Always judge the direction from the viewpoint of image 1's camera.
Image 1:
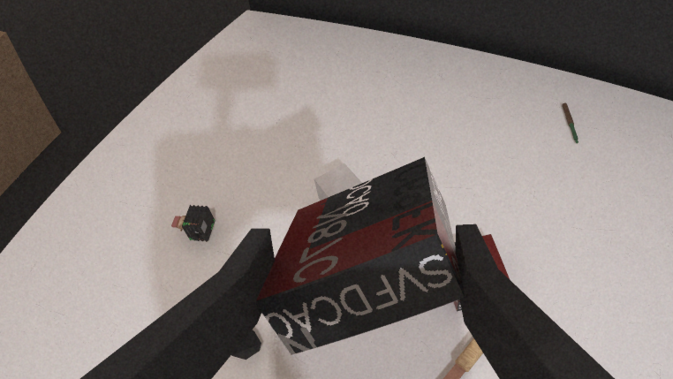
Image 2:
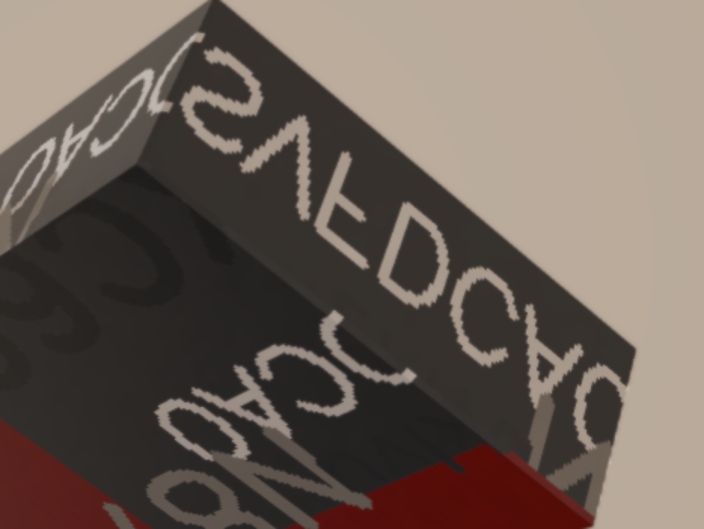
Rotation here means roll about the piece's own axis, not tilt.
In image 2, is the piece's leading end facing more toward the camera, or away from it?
Toward
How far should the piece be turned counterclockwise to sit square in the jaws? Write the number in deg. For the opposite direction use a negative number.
-22
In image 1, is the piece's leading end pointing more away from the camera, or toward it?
Away
